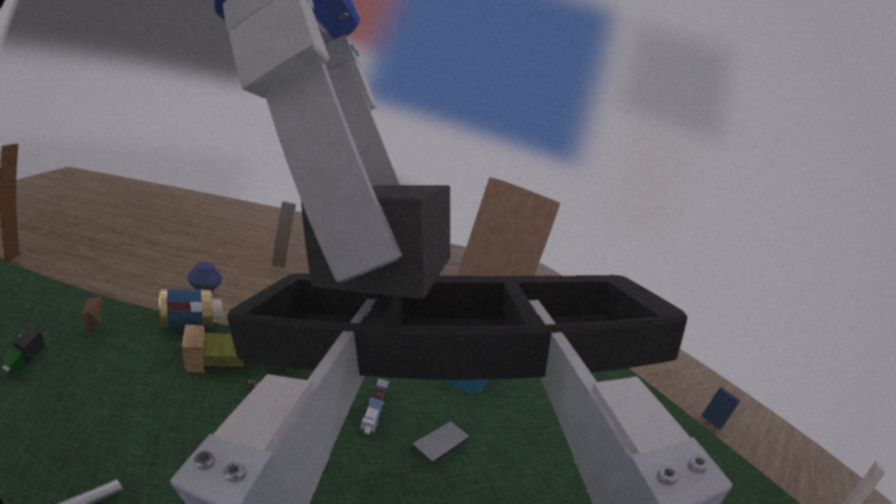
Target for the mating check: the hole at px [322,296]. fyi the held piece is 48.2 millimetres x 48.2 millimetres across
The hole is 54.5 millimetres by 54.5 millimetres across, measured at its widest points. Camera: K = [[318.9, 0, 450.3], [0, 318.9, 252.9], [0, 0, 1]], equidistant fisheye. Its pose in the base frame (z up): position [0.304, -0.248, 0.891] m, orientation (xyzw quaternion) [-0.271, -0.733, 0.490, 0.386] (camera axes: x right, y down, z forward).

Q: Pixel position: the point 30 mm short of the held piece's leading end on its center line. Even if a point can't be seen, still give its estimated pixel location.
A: (382, 204)
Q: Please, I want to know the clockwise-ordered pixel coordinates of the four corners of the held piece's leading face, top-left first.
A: (314, 287), (362, 253), (449, 258), (422, 299)
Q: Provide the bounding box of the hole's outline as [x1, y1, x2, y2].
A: [245, 279, 388, 323]
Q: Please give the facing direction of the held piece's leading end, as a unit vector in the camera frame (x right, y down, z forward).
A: [0.00, 0.95, 0.30]
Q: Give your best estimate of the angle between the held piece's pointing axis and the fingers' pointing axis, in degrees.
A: 22.4°
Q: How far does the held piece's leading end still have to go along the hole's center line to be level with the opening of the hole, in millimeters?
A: 12.9 mm
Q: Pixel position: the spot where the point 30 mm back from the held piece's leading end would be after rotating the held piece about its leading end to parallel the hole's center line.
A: (384, 203)
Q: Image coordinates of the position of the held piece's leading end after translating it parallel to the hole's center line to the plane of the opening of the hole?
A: (388, 299)
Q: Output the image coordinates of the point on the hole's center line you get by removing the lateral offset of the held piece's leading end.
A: (319, 270)
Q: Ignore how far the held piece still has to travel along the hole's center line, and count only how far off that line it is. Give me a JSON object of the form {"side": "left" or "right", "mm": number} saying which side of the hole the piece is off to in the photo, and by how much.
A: {"side": "right", "mm": 30.7}
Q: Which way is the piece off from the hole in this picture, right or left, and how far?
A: Right, 30.7 mm
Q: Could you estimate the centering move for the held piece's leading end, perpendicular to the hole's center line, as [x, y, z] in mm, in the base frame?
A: [17.7, -25.5, -9.6]
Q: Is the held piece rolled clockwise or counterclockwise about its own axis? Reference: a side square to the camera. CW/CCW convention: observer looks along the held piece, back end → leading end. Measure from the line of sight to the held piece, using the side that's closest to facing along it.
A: clockwise
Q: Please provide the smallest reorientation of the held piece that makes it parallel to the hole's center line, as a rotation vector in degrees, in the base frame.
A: [3, -5, -2]
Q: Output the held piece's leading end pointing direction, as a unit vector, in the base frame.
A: [-0.23, 0.21, -0.95]
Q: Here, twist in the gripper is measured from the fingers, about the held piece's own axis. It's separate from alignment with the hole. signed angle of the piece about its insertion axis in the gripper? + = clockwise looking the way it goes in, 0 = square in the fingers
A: +10.8°
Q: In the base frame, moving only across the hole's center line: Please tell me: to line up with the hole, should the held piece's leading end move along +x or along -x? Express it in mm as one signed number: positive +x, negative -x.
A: 17.7
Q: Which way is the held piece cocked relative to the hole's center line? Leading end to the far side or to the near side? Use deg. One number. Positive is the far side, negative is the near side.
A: 5.2
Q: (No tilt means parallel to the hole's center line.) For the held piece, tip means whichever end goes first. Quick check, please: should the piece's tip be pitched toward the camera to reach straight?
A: Yes
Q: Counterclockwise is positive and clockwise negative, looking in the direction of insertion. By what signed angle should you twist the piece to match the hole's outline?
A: +10.7°
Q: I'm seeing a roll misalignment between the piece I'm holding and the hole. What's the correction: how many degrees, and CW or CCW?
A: 10.7° CCW
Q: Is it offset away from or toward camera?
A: Toward
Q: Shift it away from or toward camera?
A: Away
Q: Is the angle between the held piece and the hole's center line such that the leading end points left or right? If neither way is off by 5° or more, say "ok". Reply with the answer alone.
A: ok
